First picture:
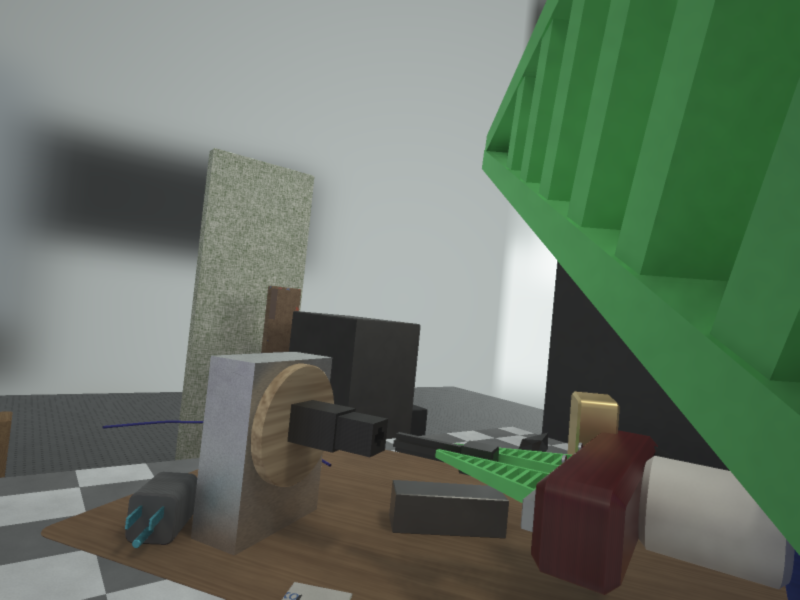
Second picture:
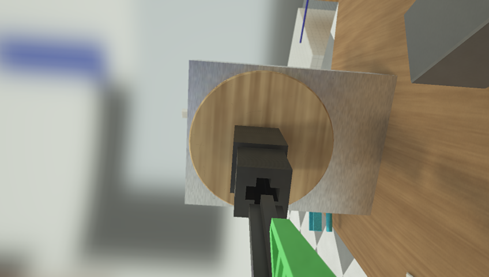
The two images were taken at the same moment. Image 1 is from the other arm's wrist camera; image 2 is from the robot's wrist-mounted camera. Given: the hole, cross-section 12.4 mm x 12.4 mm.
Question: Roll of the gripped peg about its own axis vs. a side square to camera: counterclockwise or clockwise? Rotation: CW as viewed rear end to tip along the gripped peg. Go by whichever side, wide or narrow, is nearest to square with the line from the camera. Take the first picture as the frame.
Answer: counterclockwise
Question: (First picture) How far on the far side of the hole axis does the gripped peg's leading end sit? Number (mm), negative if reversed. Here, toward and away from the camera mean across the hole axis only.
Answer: 0
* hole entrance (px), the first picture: (379, 437)
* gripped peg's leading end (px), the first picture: (397, 441)
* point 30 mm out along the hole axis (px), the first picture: (424, 447)
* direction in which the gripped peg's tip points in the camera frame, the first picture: [-0.91, -0.07, 0.42]
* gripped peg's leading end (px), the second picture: (265, 210)
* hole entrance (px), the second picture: (262, 193)
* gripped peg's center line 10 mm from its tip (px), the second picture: (267, 226)
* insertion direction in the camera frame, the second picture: [-0.01, -0.25, 0.97]
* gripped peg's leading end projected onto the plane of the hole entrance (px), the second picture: (262, 194)
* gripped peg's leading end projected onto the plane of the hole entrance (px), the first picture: (379, 437)
